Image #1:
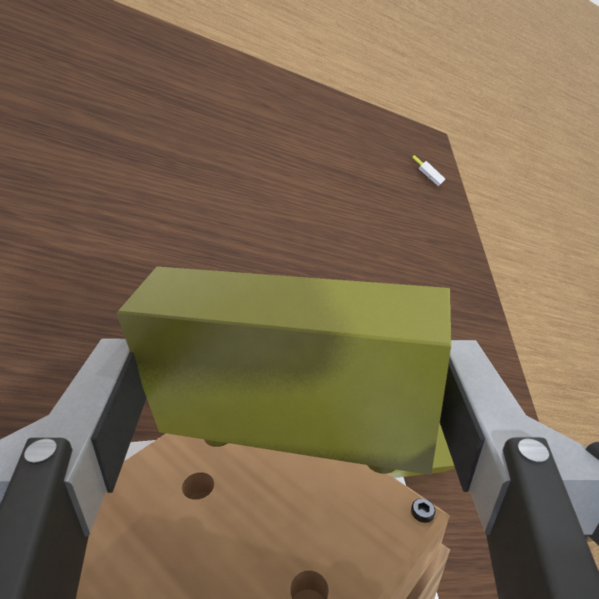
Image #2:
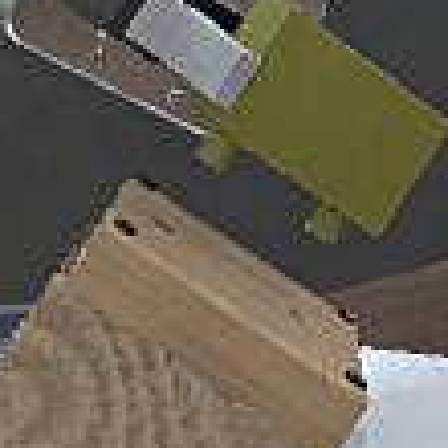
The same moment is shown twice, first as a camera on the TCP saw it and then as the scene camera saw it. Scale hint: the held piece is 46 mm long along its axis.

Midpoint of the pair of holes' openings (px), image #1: (248, 532)
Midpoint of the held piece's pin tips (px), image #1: (298, 446)
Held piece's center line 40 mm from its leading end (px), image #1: (284, 321)
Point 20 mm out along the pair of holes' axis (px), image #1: (245, 483)
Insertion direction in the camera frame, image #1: [-0.01, 0.84, 0.54]
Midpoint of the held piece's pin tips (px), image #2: (263, 201)
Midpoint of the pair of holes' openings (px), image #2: (228, 268)
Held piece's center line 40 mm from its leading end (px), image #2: (348, 75)
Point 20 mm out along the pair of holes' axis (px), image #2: (269, 205)
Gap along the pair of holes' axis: 22 mm
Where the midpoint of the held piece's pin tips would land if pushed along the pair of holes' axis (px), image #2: (216, 273)
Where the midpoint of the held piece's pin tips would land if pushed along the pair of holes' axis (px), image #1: (297, 501)
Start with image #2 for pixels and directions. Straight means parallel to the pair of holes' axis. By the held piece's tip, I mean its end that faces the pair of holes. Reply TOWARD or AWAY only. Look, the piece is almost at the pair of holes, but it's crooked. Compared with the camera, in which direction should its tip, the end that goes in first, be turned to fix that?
AWAY
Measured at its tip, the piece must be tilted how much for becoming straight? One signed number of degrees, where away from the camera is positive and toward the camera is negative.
+6°
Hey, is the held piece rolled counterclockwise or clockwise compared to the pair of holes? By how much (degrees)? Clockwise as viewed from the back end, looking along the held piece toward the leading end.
Counterclockwise, 29 degrees
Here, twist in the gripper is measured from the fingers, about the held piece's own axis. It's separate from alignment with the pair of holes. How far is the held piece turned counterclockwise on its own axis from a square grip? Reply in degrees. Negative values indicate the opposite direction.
-14
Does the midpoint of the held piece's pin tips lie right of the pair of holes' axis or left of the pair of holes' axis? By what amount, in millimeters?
Left, 2 mm
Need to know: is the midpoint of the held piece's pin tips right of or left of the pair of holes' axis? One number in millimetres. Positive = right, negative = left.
-2
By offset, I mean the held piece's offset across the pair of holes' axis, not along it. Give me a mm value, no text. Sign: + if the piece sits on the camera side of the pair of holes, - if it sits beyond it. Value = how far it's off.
15
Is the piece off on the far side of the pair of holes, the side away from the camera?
No
